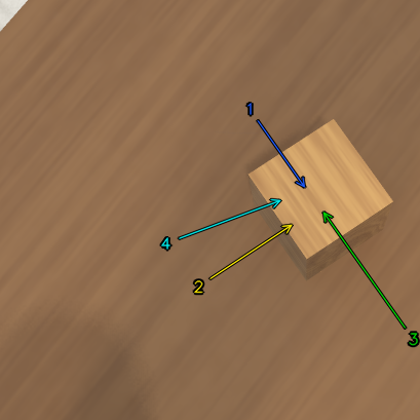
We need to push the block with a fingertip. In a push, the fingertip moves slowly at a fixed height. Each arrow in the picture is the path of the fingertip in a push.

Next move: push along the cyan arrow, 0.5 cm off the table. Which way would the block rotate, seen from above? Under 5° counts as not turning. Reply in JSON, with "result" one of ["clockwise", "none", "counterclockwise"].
{"result": "clockwise"}
